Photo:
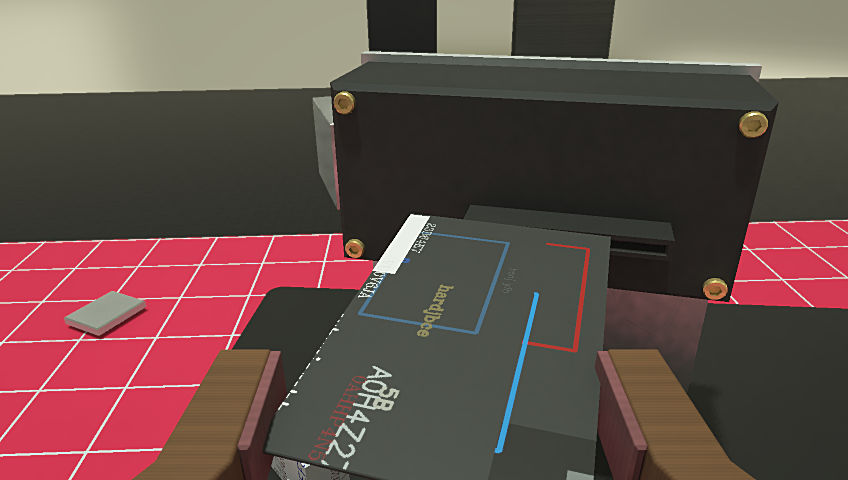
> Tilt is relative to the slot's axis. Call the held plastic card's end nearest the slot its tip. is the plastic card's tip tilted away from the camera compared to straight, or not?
no
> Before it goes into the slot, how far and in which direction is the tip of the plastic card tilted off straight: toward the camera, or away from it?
4° toward the camera
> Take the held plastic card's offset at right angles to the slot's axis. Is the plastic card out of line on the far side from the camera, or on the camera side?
On the camera side, 6 mm.
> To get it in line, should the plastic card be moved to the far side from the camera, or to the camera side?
To the far side from the camera, 6 mm.
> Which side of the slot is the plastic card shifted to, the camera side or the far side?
The camera side, 6 mm.
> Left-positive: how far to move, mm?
-16 mm
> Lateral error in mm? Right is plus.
-16 mm
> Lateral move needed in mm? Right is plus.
16 mm
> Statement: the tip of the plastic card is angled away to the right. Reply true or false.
true
